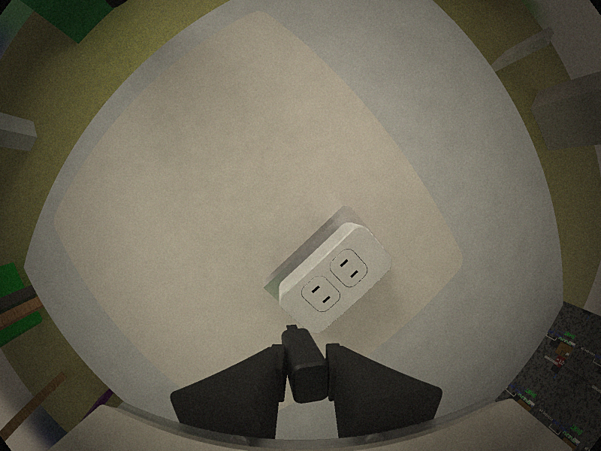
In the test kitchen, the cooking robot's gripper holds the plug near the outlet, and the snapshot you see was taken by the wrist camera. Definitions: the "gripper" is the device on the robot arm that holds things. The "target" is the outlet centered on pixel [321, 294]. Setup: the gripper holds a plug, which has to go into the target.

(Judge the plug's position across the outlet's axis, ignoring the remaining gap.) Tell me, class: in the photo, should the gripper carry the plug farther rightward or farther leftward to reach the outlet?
It should carry it farther rightward.
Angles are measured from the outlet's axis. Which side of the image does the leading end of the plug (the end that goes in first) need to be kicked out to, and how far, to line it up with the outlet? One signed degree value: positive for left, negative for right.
-8°
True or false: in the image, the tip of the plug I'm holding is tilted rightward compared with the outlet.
False
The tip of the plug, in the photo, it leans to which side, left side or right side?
left
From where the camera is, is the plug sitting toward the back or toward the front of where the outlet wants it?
back
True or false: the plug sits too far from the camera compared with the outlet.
True
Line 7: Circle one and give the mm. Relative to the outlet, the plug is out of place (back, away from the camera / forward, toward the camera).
Back, away from the camera, 7 mm
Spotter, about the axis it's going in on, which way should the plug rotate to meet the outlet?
Counterclockwise
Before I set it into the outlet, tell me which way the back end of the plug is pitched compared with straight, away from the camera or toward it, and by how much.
Toward the camera by 8°
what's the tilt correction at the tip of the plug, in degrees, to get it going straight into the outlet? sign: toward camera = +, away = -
+8°
